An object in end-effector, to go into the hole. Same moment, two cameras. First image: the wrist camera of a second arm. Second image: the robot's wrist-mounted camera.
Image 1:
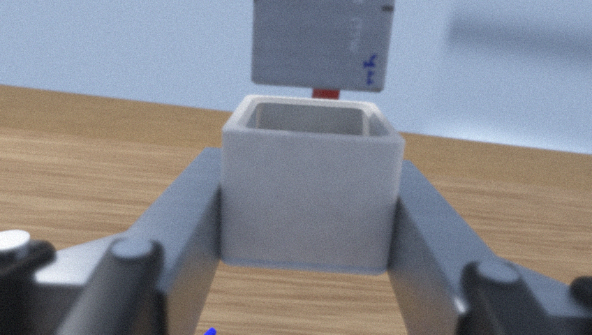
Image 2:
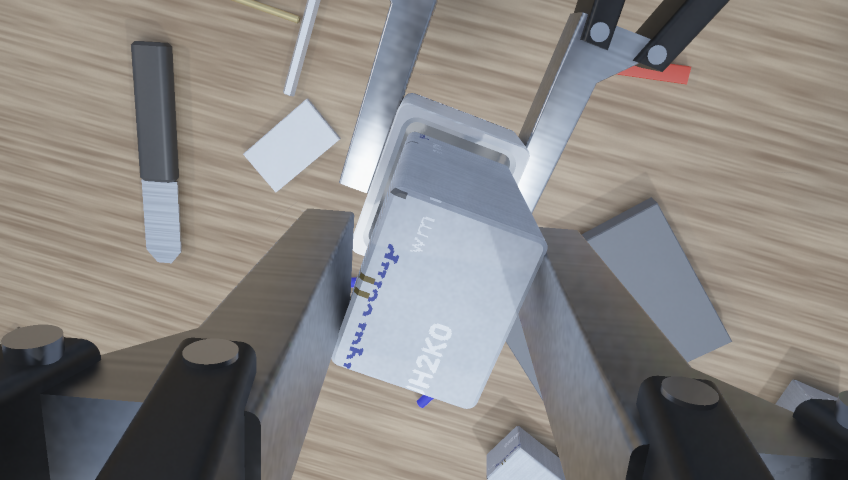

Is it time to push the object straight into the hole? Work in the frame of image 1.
Yes. It's lined up and straight, so push it straight in.
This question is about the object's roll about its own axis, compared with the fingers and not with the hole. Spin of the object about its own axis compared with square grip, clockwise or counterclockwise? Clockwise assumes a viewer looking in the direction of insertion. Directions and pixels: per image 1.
Clockwise
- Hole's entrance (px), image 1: (311, 113)
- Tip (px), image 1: (315, 78)
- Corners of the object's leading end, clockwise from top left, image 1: (266, 68), (361, 74), (380, 93), (253, 84)
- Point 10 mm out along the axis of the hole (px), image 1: (315, 67)
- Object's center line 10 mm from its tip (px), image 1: (319, 30)
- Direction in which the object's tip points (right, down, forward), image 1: [-0.06, 0.95, 0.31]
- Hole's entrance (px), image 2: (437, 201)
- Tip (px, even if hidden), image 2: (437, 209)
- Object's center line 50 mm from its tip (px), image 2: (435, 290)
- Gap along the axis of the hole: 7.6 mm
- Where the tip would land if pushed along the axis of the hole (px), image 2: (437, 201)
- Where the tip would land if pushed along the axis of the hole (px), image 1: (312, 113)
